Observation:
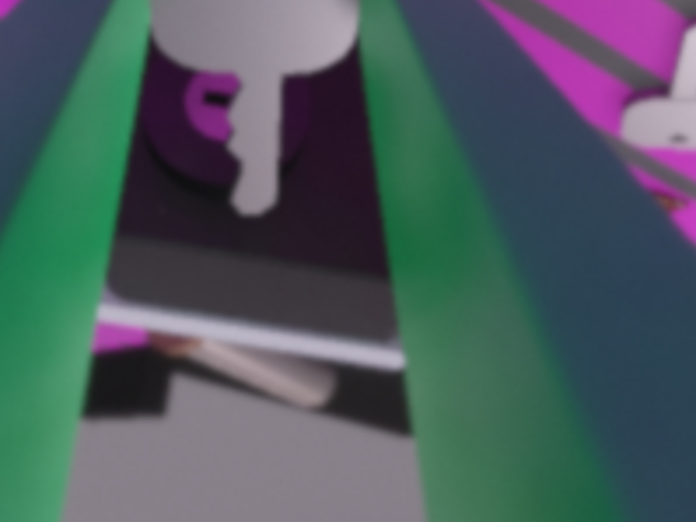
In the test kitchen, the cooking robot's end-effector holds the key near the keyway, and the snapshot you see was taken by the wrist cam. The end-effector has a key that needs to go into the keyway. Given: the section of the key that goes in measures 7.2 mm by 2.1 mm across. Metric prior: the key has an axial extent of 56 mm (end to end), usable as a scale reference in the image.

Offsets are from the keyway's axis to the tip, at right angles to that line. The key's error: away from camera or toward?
Toward the camera.
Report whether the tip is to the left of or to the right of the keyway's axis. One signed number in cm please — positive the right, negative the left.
0.61
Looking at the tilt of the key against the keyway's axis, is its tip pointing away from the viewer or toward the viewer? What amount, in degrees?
Toward, 17.4°
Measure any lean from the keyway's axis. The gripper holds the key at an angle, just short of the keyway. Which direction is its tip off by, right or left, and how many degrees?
Right, 5.6 degrees
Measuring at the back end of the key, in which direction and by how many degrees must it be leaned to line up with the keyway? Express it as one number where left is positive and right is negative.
-5.6°
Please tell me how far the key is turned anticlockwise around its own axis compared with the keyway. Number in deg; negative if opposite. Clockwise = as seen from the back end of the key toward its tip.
6.5
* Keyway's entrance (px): [227, 100]
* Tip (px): [250, 208]
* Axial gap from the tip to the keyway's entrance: 0.05 cm
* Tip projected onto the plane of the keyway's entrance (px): [250, 209]
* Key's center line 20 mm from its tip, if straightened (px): [260, 159]
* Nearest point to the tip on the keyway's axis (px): [227, 99]
